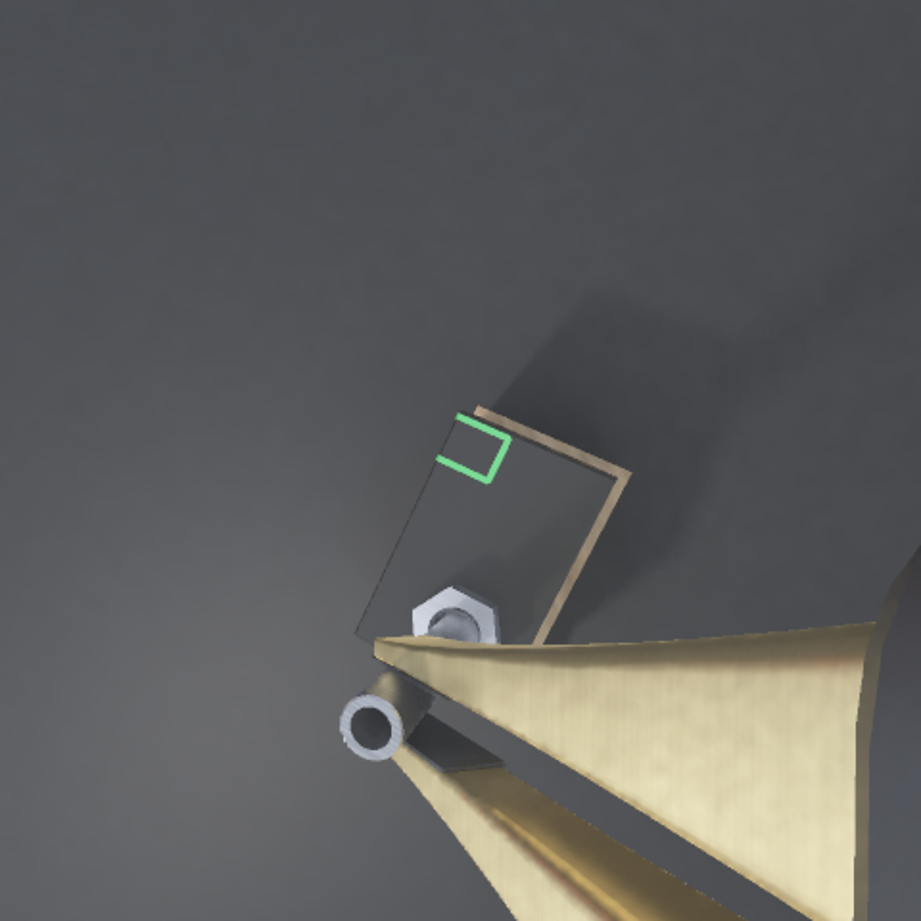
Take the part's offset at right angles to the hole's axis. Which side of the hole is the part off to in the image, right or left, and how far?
Right, 1 mm
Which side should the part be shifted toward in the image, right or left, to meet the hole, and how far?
Left, 1 mm
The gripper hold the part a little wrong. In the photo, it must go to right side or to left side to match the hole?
Left side
